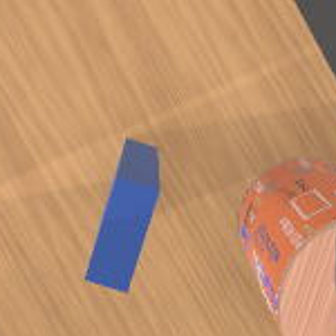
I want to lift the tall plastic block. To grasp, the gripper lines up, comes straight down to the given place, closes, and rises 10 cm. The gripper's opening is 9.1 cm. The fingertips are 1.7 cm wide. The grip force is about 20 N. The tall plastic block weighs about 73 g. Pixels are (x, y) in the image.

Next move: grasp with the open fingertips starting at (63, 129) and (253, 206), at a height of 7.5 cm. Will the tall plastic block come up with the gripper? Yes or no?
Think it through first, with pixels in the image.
Way in: clear.
The fingers overlap it by 1.9 cm from their tips.
Width at the pads: 1.9 cm
Once gripped, the pads press on it head-on.
Weight: about 73 g
Center of mass: (126, 203), 2.2 cm horizontally from the middle of where it's gripped
The pads can hold that.
Answer: Yes
